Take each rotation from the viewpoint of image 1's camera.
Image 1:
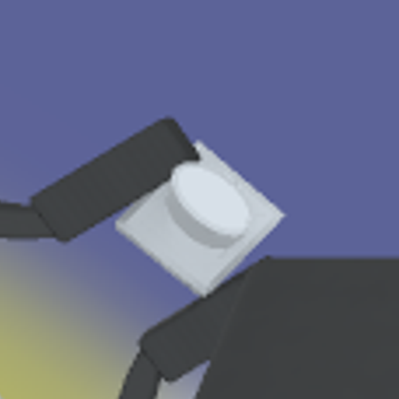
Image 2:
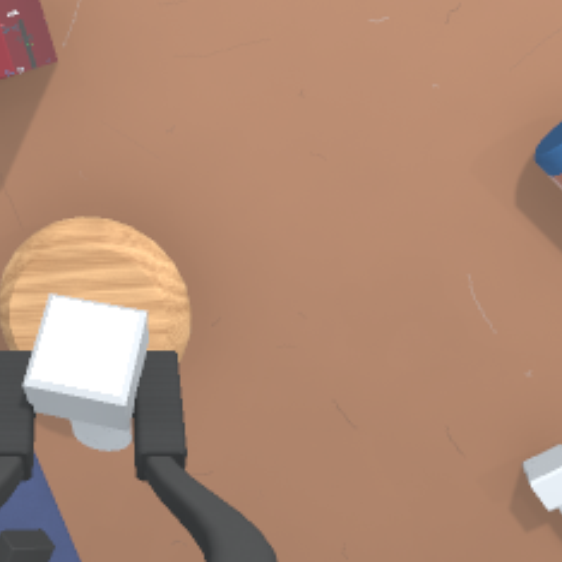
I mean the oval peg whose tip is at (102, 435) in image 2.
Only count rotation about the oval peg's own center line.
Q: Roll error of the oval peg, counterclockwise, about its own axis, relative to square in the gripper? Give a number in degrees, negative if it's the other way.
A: +13.7
